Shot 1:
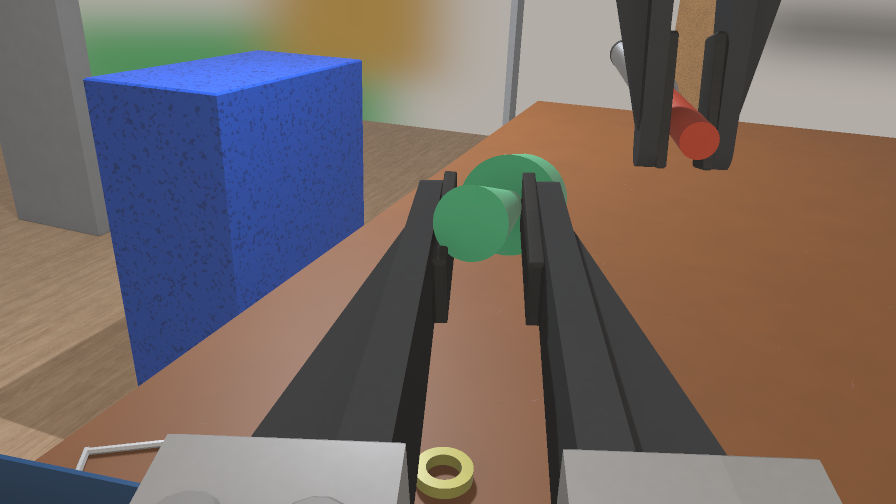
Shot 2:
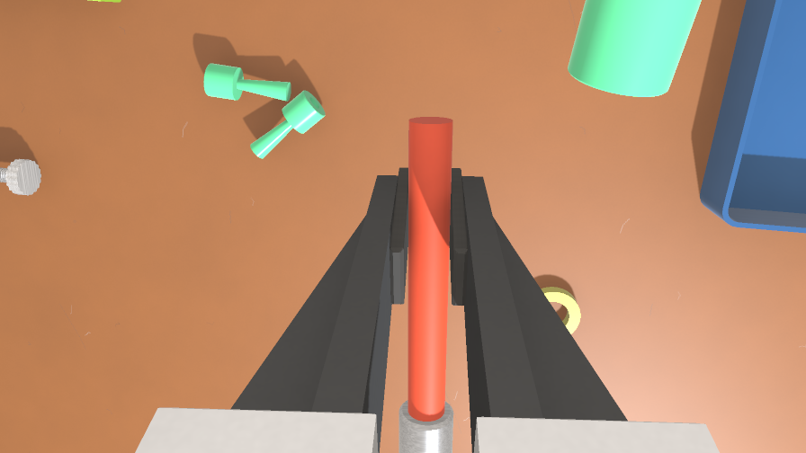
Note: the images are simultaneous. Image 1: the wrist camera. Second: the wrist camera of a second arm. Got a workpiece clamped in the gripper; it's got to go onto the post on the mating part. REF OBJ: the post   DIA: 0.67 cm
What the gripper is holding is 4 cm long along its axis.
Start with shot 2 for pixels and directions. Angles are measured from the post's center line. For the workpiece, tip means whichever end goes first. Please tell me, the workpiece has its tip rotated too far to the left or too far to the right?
Too far to the left.
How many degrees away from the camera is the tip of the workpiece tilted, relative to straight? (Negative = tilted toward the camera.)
12°
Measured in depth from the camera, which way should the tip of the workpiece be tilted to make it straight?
Toward the camera
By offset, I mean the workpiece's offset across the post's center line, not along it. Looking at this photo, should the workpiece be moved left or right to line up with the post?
It should be moved left.
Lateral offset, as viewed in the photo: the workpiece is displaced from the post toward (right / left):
Right
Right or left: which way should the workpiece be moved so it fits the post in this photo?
left
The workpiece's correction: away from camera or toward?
Toward the camera.
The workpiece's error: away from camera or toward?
Away from the camera.
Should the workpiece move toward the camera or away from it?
toward
